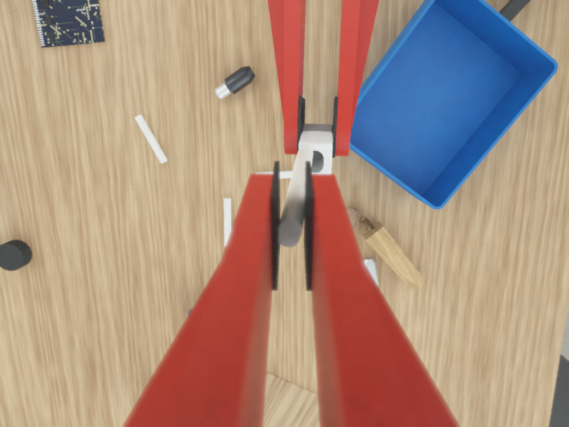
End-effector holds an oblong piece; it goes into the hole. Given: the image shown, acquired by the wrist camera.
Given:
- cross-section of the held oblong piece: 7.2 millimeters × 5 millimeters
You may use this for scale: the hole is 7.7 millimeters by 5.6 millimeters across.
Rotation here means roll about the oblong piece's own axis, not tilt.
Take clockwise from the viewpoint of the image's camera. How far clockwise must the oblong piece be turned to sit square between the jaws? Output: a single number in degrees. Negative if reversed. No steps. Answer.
-16

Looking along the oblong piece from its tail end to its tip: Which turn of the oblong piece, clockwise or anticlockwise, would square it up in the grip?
anticlockwise

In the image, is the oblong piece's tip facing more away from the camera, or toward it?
away

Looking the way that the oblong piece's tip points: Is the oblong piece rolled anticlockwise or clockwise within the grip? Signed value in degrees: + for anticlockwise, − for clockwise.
-16

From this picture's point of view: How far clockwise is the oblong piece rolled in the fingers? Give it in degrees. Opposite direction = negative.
16
